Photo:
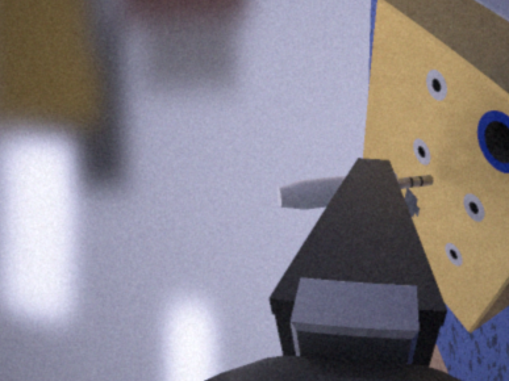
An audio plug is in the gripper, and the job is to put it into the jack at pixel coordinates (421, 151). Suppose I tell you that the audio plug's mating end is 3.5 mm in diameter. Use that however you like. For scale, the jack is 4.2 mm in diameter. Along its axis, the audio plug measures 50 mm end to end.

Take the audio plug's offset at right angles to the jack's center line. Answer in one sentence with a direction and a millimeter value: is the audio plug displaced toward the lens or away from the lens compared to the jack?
It is displaced 1.7 mm toward the lens.
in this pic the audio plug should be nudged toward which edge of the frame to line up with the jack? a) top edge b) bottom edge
a
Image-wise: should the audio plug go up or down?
Up
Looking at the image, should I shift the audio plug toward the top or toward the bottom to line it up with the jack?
Shift it toward the top of the image.
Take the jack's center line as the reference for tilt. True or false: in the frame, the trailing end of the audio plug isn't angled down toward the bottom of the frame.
True
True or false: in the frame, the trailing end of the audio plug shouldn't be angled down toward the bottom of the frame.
False
